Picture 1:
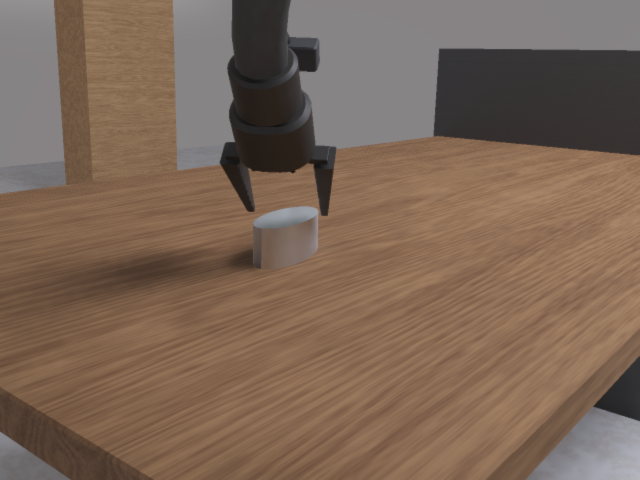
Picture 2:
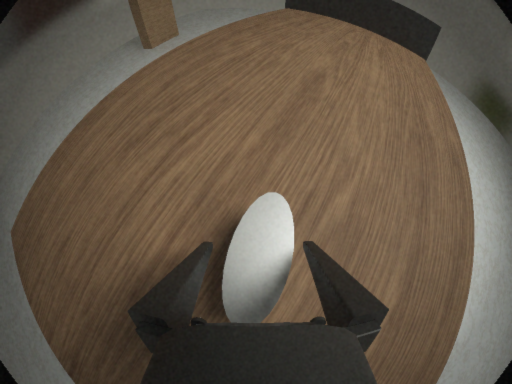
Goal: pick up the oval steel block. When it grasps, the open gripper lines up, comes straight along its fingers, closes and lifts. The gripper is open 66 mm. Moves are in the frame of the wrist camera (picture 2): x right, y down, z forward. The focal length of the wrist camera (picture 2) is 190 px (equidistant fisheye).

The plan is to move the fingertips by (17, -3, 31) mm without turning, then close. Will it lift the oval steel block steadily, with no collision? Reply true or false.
false

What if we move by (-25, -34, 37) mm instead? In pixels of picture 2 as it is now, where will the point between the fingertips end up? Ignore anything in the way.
(229, 197)
